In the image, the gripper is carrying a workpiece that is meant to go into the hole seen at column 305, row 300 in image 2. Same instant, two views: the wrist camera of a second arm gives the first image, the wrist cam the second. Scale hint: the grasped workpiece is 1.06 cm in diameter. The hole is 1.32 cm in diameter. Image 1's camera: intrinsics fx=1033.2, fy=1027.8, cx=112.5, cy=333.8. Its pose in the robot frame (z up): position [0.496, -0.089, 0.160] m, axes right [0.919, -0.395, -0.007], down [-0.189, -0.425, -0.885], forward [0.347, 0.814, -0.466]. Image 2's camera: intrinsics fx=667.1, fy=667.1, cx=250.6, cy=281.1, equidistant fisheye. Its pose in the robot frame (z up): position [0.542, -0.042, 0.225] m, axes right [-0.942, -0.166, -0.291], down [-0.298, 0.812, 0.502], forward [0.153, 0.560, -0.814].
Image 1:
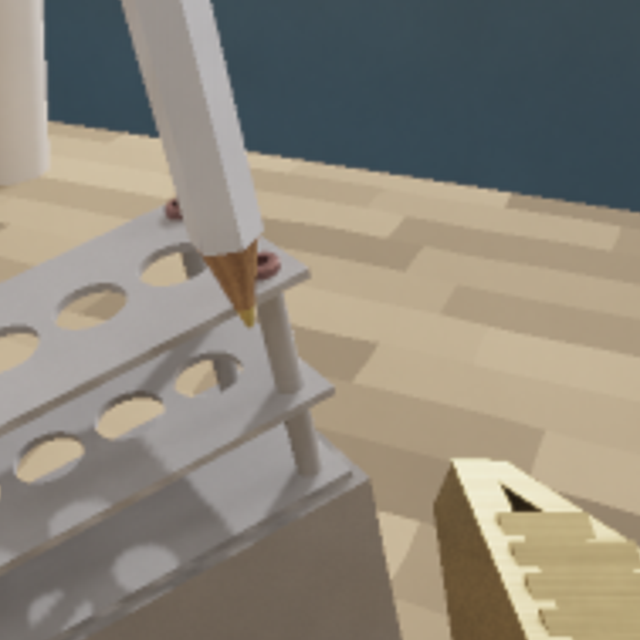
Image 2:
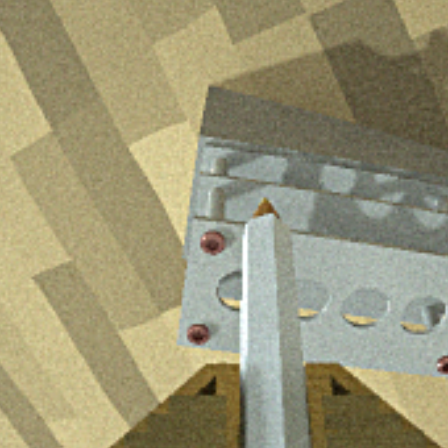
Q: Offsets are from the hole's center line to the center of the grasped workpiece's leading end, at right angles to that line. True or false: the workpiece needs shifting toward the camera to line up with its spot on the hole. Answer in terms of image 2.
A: False
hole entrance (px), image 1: (89, 305)
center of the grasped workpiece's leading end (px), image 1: (249, 326)
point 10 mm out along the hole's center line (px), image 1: (71, 256)
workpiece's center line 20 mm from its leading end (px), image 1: (220, 211)
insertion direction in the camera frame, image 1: [0.28, 0.79, 0.55]
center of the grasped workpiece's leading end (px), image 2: (265, 199)
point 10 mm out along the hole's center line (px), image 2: (307, 324)
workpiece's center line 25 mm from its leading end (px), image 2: (267, 257)
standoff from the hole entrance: 2 mm
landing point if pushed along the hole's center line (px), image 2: (265, 196)
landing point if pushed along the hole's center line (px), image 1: (252, 335)
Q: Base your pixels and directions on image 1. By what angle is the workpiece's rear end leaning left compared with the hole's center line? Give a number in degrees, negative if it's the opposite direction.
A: 0
